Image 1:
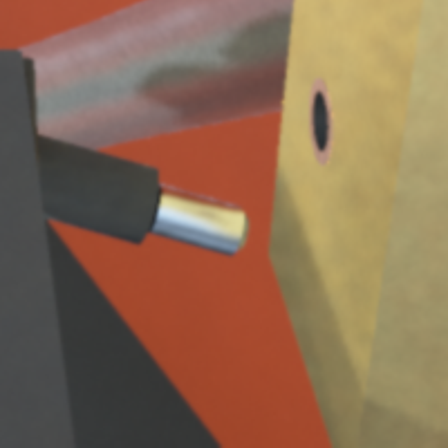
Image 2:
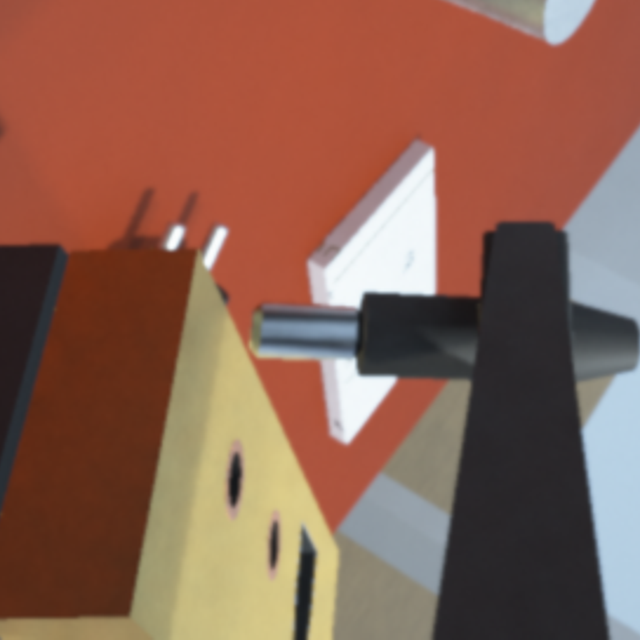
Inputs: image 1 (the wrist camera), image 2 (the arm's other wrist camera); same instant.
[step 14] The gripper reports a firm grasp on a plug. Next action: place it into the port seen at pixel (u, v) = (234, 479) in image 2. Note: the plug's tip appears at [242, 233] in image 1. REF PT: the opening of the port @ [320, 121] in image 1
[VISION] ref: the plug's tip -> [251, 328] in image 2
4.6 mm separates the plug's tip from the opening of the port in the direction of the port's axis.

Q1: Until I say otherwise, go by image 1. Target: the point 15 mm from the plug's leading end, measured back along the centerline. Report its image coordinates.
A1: [112, 196]
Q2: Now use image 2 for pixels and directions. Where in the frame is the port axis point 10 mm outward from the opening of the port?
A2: [326, 477]
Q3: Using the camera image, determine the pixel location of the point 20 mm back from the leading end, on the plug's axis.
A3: [447, 337]
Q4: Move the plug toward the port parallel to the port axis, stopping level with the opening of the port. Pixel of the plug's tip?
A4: [205, 329]
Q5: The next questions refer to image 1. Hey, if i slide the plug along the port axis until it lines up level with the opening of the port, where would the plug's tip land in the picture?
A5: [284, 234]
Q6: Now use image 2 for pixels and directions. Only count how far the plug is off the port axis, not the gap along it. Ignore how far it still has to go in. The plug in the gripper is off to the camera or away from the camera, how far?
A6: To the camera, 14.9 mm.
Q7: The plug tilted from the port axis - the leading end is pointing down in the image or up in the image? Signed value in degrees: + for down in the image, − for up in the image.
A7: -2
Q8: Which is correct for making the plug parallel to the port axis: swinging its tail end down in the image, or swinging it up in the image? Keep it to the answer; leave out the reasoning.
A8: Up
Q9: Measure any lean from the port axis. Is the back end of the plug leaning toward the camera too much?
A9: No
